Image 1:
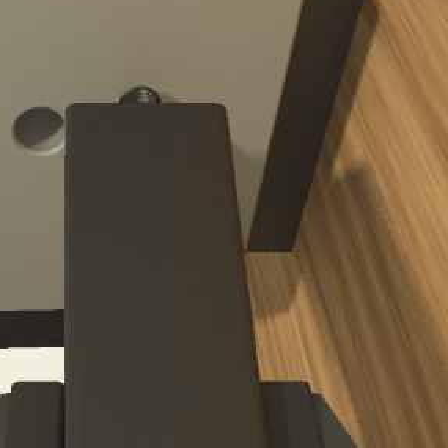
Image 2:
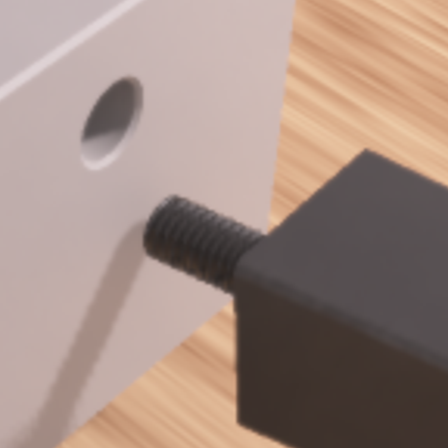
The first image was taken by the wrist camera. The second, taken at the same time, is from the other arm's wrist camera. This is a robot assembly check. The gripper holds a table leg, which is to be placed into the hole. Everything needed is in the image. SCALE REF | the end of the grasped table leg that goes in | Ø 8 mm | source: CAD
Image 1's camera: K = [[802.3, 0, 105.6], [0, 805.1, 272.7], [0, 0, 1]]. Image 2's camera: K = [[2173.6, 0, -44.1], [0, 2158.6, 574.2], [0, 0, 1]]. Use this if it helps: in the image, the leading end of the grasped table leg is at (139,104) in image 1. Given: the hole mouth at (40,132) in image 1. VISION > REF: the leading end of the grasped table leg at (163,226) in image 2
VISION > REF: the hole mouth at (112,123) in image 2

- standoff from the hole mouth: 2.4 mm
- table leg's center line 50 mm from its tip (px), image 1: (151,304)
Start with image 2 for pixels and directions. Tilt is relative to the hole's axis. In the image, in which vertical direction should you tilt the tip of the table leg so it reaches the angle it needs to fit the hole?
Up
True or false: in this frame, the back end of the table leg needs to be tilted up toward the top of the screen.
False
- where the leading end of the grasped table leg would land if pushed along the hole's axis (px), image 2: (146,217)
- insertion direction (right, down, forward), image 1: [-0.08, -0.68, 0.73]
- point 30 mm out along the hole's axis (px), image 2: (342,241)
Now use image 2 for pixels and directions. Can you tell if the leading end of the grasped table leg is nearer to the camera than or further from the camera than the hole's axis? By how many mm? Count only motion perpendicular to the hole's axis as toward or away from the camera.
further, 17.6 mm
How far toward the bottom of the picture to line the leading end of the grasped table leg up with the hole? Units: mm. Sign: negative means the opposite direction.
-7.4
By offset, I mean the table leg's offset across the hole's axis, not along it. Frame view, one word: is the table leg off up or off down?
down
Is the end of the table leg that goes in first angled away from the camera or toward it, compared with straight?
away
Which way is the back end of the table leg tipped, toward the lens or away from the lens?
Toward the lens
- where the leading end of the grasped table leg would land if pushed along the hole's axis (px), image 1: (138,97)
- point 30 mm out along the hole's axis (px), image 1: (45,237)
